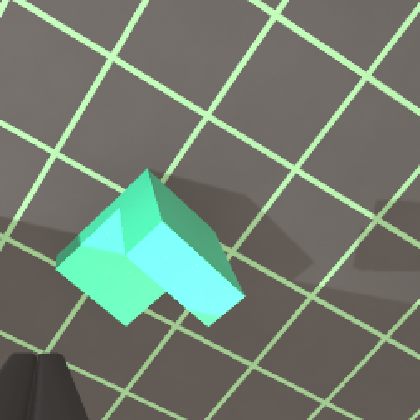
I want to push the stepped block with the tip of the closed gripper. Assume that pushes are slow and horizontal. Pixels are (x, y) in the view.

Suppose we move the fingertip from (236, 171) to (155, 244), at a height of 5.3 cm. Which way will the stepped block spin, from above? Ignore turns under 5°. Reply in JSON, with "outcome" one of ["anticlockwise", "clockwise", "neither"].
{"outcome": "anticlockwise"}
